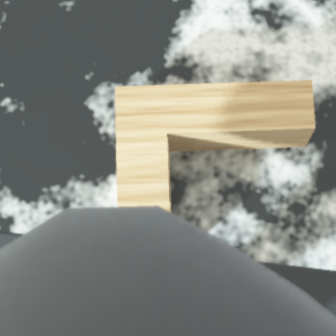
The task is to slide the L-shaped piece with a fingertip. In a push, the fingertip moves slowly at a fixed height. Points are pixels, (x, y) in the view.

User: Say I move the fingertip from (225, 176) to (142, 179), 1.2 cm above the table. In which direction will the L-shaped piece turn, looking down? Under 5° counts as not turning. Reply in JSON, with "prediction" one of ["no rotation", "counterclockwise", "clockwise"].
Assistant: {"prediction": "clockwise"}

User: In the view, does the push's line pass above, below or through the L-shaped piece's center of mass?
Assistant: Below it

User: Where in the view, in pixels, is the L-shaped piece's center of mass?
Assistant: (187, 149)
